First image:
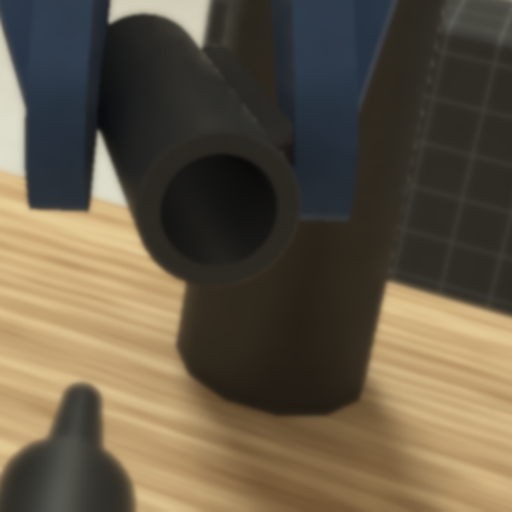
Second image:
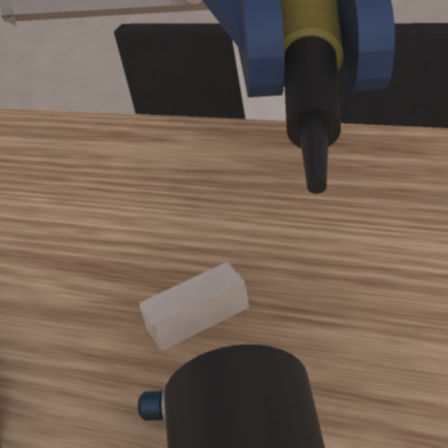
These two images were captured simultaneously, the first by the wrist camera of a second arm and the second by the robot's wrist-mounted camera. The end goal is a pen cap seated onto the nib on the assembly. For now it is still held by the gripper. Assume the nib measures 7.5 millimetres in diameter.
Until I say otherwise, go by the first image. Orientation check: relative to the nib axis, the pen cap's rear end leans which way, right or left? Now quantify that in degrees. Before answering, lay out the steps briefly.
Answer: Leading end at [219, 210]
30 mm back along its center line: [158, 101]
If it were straight, that would be at [213, 105]
The difference has a component of 55.4 px left
At about 10.79 px/mm, that's 55.4 / 10.79 = 5.1 mm
Its rear end leans asin(5.1 / 30) = 10° that way, so its leading end points right
=> Left, 10°
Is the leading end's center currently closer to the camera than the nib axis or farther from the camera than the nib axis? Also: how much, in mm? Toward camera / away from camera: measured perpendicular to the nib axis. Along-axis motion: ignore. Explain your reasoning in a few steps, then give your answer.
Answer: The first image: leading end at [219, 210], nib at [82, 401]
The second image: leading end at [236, 386], nib at [316, 186]
Let g be the gap along the axis, d the offset away from the first image's camera, and s the offset to the right in the first image
s ≈ 7.9 mm
In the first image it looks 15.1 mm out along the axis: 0.45 g - 0.89 d + 0.1 s = 15.1
In the second image it looks 16.6 mm out along the axis: 0.67 g + 0.74 d - 0.03 s = 16.6
Solving: g = 27.5 mm, d = -2.2 mm
=> Closer, 2.2 mm
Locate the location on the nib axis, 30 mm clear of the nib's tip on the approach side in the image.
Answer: [111, 220]
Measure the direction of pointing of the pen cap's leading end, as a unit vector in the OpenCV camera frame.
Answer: [0.06, 0.23, -0.97]
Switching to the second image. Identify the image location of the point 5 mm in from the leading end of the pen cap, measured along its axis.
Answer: [244, 439]
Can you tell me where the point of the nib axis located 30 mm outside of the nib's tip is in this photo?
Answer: [329, 425]
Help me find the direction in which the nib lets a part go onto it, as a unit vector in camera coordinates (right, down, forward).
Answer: [0.02, -0.69, 0.72]
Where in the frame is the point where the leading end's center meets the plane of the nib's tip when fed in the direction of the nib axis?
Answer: [246, 173]
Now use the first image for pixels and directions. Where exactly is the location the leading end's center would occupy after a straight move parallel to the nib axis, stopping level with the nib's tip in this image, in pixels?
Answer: [228, 375]
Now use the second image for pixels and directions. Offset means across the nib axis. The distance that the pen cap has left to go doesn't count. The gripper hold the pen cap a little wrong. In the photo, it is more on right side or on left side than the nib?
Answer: Left side
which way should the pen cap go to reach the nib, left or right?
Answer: right
